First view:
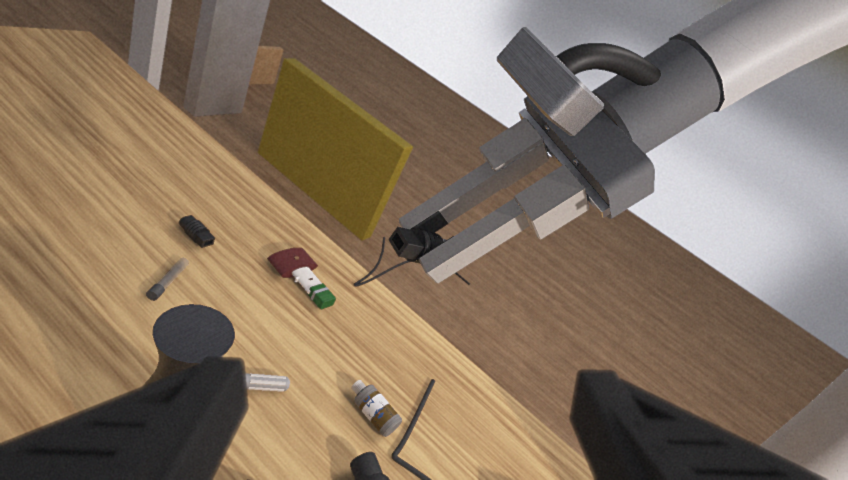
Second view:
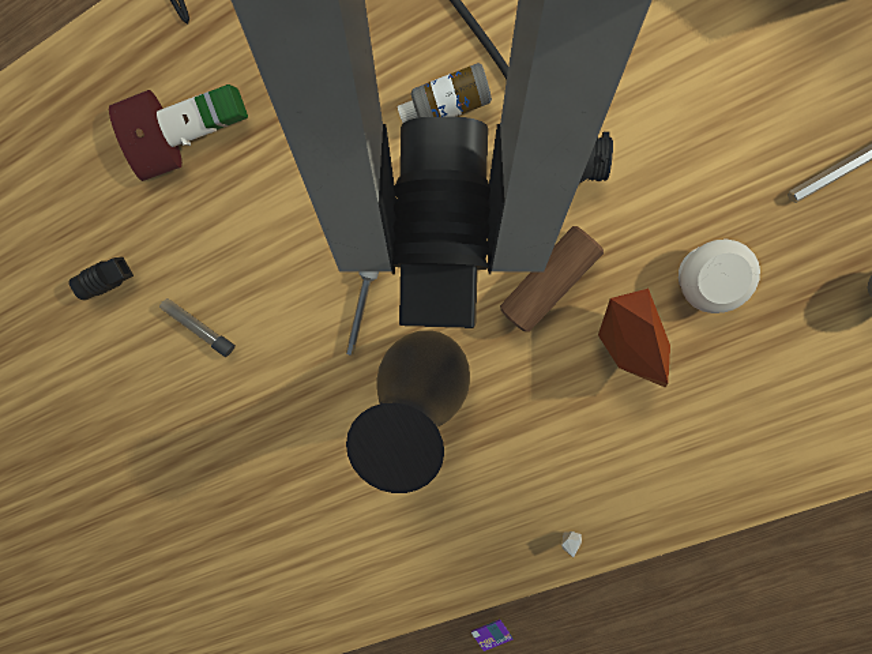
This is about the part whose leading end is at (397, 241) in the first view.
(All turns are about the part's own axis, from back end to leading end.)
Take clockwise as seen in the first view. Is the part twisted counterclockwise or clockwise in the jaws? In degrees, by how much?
Counterclockwise, 5.9°
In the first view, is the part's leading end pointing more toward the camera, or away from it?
Toward
